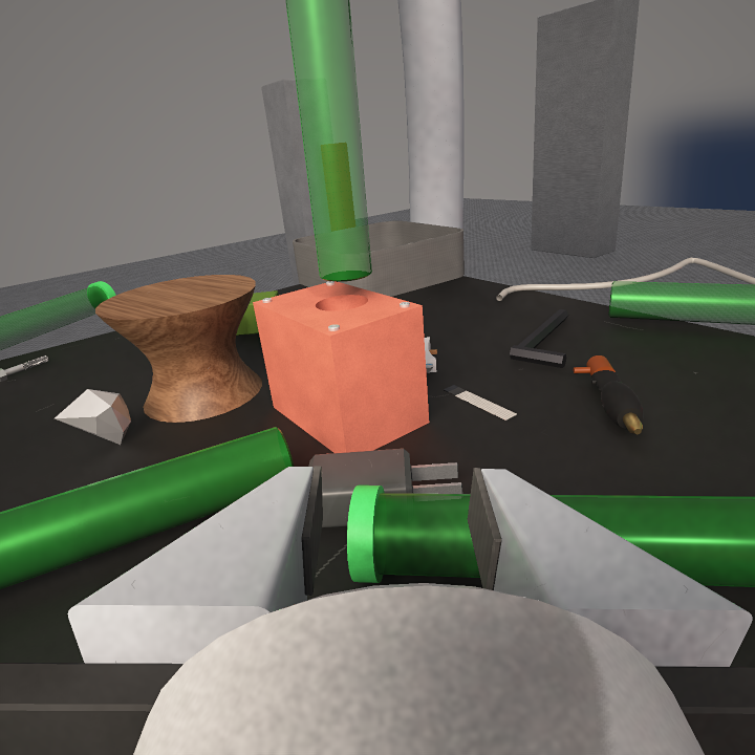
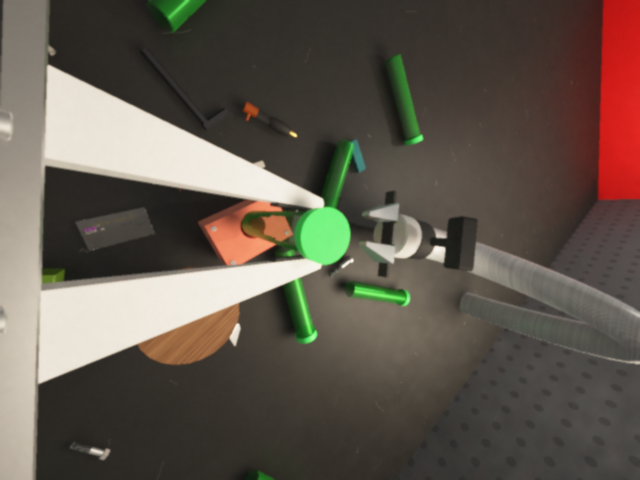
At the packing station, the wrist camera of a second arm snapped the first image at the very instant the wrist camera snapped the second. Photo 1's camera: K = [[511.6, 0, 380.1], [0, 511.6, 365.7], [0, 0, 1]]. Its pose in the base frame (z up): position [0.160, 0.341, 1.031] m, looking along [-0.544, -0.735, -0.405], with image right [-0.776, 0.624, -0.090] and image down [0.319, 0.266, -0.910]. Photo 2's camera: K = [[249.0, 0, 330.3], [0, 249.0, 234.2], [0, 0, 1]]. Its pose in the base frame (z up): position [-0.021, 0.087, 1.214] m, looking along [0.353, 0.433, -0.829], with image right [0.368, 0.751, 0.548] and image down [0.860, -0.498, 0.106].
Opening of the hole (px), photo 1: (341, 302)
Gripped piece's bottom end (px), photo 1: (346, 275)
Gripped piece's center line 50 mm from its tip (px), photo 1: (334, 162)
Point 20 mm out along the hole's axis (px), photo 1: (336, 261)
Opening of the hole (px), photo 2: (253, 226)
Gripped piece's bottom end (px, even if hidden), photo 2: (254, 223)
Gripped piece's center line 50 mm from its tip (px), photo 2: (272, 226)
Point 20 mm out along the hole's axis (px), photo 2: (259, 227)
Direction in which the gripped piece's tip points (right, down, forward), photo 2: [-0.54, -0.09, 0.84]
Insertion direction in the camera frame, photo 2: [-0.55, -0.11, 0.83]
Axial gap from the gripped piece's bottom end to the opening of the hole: 12.1 mm
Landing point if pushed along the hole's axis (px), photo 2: (251, 222)
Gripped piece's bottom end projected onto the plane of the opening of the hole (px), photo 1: (349, 300)
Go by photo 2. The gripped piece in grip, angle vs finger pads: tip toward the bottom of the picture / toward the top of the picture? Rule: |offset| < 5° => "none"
none
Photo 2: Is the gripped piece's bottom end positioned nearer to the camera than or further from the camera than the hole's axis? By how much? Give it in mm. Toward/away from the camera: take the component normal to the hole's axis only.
Nearer, 2.8 mm
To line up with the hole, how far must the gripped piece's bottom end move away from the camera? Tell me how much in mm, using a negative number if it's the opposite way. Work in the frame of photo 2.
2.8
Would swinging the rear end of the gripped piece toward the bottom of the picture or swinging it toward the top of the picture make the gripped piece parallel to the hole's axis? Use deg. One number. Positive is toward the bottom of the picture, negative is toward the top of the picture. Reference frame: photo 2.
1
